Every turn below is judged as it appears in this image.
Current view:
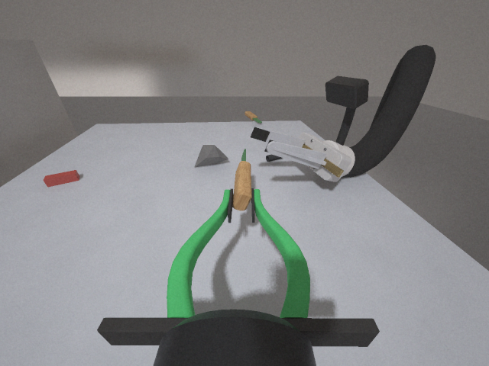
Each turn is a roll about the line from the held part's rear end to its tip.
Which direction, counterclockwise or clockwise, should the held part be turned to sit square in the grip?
Counterclockwise
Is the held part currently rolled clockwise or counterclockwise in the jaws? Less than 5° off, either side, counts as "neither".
Clockwise
